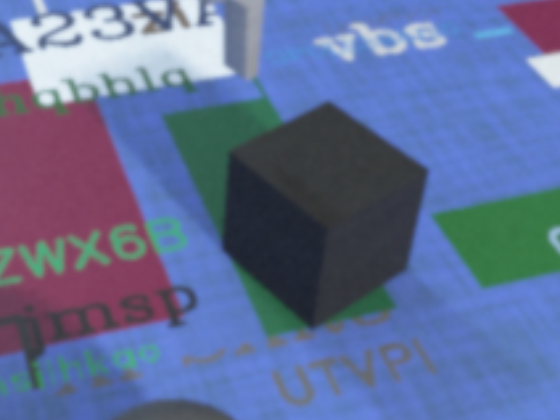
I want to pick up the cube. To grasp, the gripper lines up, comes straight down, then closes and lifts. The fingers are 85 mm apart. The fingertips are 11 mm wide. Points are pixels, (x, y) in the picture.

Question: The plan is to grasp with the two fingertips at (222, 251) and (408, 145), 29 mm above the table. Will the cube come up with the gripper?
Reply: Yes
